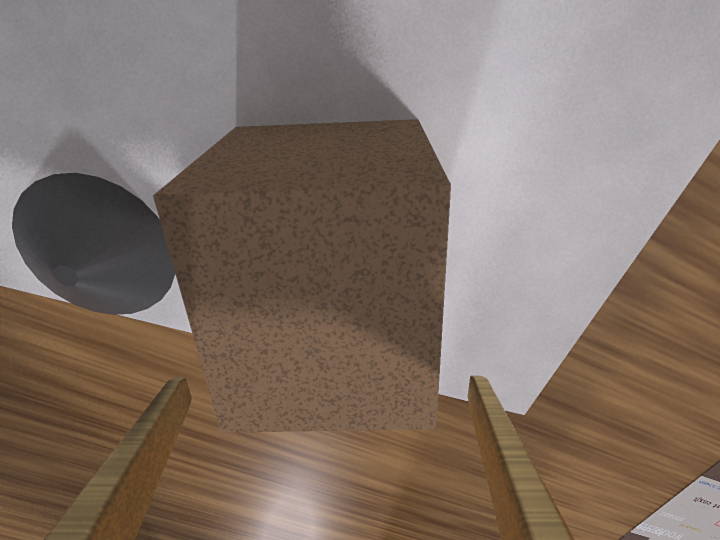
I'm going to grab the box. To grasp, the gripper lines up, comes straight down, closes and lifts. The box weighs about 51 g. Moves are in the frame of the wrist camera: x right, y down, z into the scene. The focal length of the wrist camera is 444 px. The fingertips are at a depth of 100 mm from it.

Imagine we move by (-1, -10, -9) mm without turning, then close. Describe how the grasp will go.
The fingers miss it, and close on air.

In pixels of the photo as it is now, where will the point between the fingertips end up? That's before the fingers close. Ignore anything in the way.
(321, 351)

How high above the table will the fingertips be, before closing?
66 mm

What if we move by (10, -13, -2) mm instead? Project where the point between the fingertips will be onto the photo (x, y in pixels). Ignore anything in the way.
(372, 332)

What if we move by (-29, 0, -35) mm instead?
(113, 452)

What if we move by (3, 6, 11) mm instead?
(343, 398)

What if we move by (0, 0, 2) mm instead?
(328, 385)

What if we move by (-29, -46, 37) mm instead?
(241, 206)

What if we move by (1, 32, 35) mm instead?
(337, 461)
